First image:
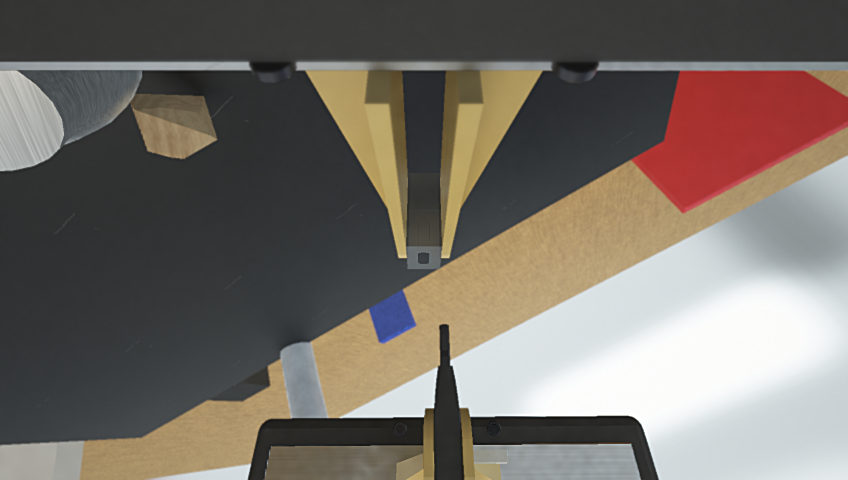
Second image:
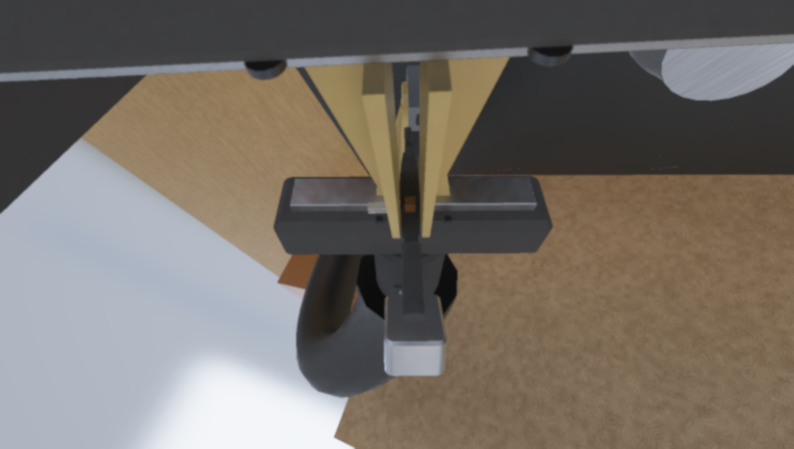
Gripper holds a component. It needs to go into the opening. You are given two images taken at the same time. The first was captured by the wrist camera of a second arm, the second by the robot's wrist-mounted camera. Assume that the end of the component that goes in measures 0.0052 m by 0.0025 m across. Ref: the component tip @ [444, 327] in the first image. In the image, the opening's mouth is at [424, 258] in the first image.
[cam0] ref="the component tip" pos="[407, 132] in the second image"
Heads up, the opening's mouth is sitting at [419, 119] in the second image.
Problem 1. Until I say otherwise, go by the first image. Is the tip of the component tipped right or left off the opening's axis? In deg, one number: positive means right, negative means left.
0
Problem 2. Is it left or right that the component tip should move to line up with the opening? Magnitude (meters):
0.0049 m left
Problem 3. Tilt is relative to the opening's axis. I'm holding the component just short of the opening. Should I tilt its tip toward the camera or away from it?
Toward the camera.
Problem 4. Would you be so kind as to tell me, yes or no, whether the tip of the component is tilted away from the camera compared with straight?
Yes
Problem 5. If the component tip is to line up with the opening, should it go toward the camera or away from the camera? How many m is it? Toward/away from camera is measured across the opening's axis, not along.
0.0090 m toward
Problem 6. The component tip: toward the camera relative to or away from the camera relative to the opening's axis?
Away
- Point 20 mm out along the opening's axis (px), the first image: [424, 334]
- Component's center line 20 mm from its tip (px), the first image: [446, 413]
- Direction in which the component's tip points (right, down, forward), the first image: [0.00, -0.82, 0.57]
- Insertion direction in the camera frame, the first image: [0.00, -0.84, 0.54]
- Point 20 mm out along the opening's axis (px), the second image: [422, 161]
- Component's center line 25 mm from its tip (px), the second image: [409, 196]
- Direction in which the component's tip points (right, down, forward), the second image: [-0.01, -0.88, 0.47]
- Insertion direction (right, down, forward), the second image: [-0.01, -0.86, 0.51]
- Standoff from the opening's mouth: 0.0152 m
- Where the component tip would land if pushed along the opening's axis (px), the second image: [406, 100]
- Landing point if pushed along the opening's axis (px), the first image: [442, 274]
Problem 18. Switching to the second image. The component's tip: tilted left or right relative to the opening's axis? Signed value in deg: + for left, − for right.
0
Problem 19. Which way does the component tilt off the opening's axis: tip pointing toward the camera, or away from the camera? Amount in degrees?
2 degrees toward
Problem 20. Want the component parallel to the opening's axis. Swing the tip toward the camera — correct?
No
